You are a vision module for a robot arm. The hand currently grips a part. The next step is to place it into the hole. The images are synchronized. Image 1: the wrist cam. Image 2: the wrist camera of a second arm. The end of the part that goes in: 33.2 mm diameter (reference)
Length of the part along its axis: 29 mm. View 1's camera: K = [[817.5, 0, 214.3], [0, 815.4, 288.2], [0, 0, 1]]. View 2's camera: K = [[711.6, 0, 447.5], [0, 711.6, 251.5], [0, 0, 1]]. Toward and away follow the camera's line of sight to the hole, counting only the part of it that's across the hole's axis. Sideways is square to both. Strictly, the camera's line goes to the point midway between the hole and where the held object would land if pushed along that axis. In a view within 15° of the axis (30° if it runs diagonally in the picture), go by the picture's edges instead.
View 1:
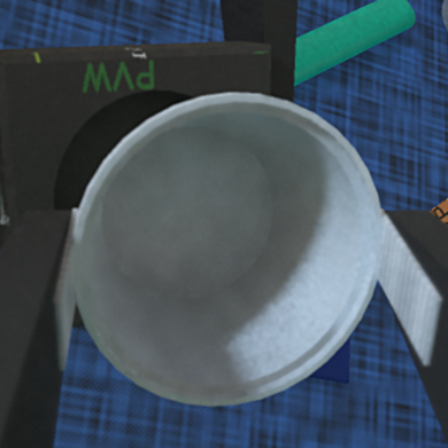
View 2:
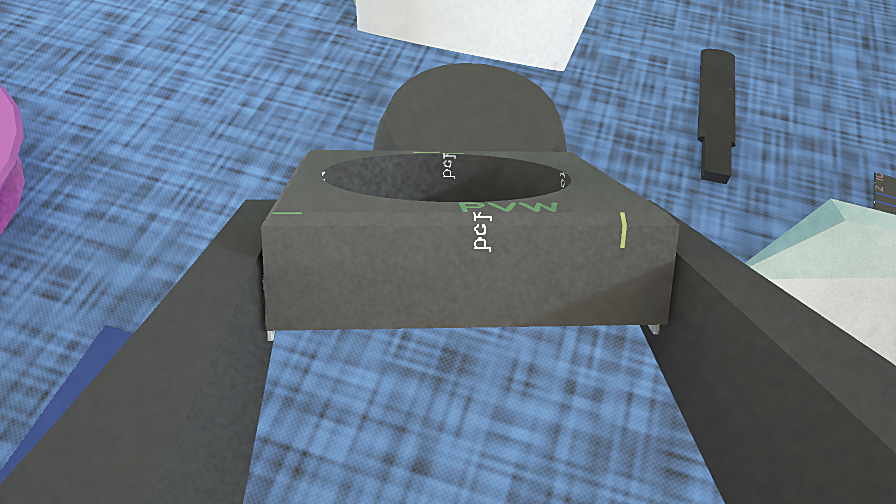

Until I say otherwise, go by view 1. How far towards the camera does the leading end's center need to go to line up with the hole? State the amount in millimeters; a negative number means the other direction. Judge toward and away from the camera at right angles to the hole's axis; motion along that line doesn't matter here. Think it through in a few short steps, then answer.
View 1: leading end at [188, 213], hole at [156, 196]
View 2: leading end at [461, 50], hole at [446, 173]
Let g be the gap along the axis, d the offset away from view 1's camera, and s the offset downward in view 1
s ≈ -0.2 mm
In view 1 it looks 6.4 mm out along the axis: 0.42 g + 0.91 d = 6.4
In view 2 it looks 19.6 mm out along the axis: 0.98 g + 0.09 d + 0.17 s = 19.6
Solving: g = 20.2 mm, d = -2.3 mm
So: -2.3
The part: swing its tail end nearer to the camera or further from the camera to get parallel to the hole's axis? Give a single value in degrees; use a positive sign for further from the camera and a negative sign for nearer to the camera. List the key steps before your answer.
Leading end at [188, 213]
20 mm back along its center line: [219, 244]
If it were straight, that would be at [239, 243]
The difference has a component of 16.0 px nearer to the camera
At about 5.48 px/mm, that's 16.0 / 5.48 = 2.9 mm
Its tail end leans asin(2.9 / 20) = 8° that way, so its leading end points further from the camera
So: 8
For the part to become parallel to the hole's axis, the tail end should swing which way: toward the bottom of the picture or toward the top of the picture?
up
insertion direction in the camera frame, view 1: [-0.43, -0.31, 0.85]
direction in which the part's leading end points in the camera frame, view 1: [-0.27, -0.32, 0.91]
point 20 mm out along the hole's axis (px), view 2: [449, 51]
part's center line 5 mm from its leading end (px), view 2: [467, 17]
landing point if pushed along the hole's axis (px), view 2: [458, 175]
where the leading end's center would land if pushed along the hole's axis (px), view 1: [147, 190]
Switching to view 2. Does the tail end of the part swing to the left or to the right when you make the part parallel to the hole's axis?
left
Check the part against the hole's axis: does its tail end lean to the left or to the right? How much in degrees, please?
right, 10°
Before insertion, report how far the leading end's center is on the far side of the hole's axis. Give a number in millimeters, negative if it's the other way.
-1.3
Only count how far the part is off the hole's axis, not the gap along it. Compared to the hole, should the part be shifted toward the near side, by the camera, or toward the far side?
Toward the far side, 1.3 mm.
